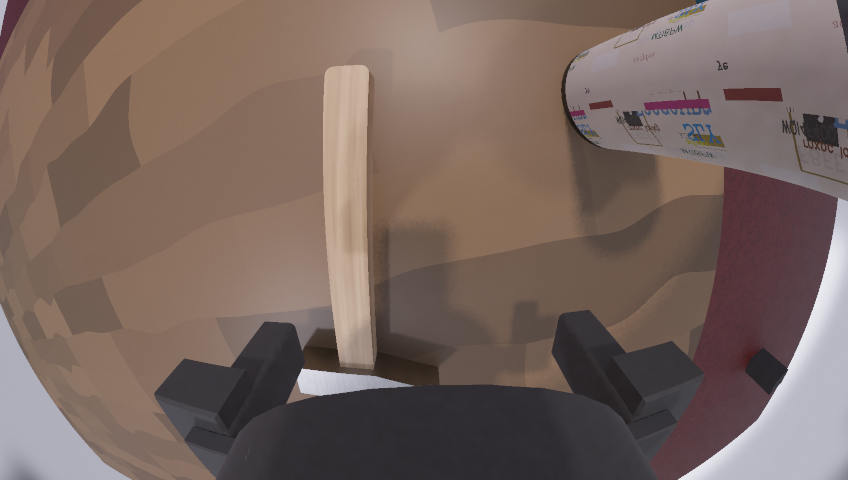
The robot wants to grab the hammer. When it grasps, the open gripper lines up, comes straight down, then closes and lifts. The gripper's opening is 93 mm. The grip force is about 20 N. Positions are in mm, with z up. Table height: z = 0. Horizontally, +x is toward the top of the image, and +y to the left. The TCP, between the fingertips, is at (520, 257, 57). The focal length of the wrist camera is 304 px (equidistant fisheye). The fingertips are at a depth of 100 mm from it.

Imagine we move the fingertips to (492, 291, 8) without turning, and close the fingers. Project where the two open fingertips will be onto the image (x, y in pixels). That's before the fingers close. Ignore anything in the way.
(283, 325) and (448, 326)

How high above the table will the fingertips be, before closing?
8 mm

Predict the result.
It's held firmly, and lifts cleanly.

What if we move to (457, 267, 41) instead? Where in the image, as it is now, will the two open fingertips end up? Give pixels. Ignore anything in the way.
(319, 414) and (497, 413)

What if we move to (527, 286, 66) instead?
(220, 335) and (485, 340)
